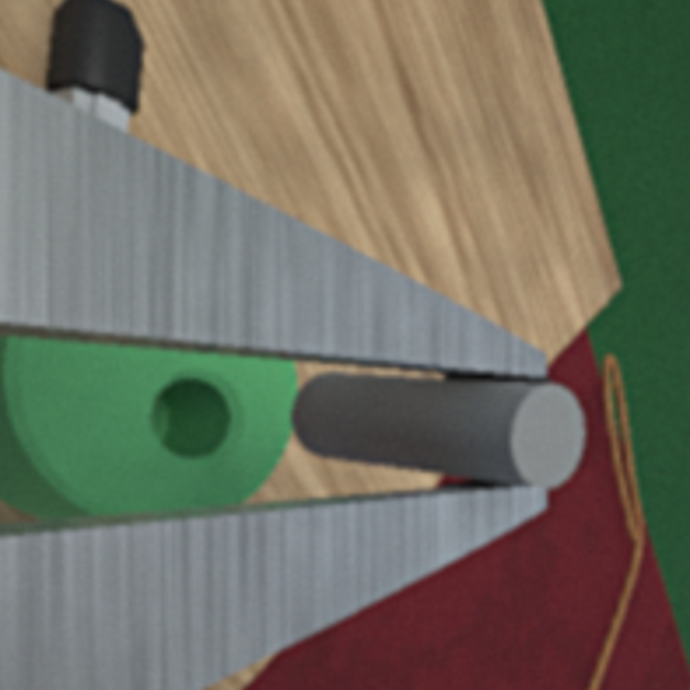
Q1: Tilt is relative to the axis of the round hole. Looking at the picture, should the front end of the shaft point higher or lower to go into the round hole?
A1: lower
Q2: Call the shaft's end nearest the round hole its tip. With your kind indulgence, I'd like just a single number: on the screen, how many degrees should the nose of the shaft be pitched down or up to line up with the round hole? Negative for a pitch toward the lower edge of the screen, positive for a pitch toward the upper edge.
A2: -4°
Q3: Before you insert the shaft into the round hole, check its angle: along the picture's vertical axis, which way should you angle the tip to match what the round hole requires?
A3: Down
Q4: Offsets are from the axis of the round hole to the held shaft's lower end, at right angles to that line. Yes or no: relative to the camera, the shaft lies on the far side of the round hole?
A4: No
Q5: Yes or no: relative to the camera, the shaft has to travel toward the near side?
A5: No
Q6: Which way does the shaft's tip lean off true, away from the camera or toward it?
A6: Away
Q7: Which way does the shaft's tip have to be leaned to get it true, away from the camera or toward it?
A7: Toward
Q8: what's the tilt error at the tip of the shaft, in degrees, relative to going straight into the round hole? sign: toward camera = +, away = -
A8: -9°
